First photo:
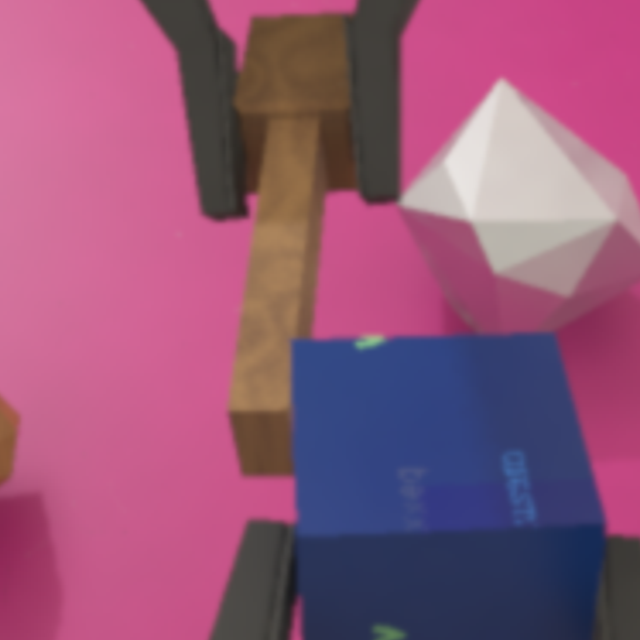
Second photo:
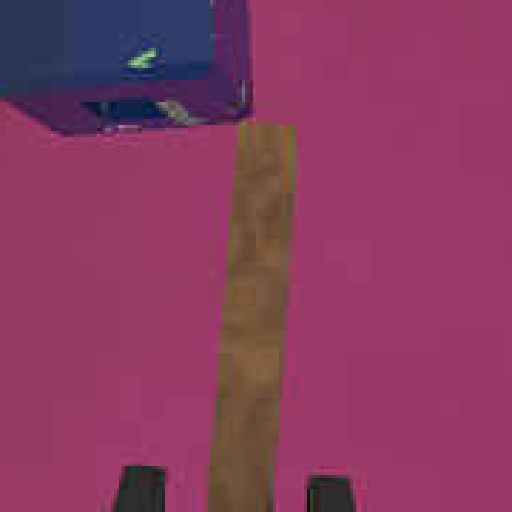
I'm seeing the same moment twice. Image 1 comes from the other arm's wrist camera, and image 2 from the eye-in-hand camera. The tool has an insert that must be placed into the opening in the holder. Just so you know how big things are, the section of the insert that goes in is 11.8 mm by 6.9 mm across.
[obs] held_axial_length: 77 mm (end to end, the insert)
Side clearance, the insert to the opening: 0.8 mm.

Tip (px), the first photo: [264, 444]
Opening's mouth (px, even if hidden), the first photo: [419, 439]
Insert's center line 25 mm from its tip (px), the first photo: [281, 293]
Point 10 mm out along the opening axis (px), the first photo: [411, 385]
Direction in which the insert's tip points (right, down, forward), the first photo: [0.01, 0.67, -0.75]
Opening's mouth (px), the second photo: [126, 110]
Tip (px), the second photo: [269, 139]
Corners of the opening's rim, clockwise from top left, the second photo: [78, 102], [147, 96], [171, 117], [107, 122]
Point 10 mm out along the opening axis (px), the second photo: [129, 189]
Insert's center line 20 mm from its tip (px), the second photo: [257, 295]
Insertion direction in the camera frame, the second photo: [-0.05, -0.99, 0.09]
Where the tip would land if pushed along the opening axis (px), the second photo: [267, 105]
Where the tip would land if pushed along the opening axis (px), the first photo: [264, 469]

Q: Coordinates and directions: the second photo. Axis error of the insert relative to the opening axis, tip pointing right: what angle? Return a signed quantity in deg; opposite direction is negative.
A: 7

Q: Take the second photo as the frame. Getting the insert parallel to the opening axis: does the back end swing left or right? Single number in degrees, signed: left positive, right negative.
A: -7

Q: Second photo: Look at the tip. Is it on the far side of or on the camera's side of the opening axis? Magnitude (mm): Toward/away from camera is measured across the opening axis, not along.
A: 0 mm

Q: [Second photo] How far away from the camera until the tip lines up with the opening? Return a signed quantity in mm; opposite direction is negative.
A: 0

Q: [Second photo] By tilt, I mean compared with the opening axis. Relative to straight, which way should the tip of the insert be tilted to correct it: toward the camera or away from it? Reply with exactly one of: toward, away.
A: toward

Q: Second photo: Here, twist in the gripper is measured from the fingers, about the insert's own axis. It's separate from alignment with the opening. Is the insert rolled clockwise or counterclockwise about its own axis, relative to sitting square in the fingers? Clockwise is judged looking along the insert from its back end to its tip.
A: Counterclockwise

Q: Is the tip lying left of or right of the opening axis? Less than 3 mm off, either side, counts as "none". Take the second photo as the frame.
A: Right

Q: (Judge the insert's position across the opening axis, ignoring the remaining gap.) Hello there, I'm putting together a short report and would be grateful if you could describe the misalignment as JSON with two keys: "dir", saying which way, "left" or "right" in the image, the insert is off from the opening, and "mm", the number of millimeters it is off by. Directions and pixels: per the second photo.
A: {"dir": "right", "mm": 18}

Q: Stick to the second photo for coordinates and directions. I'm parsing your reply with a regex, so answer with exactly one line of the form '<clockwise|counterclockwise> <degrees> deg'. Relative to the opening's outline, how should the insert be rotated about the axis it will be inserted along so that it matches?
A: counterclockwise 5 deg

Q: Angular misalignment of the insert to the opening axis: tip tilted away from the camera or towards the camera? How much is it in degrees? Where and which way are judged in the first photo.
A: 10° away
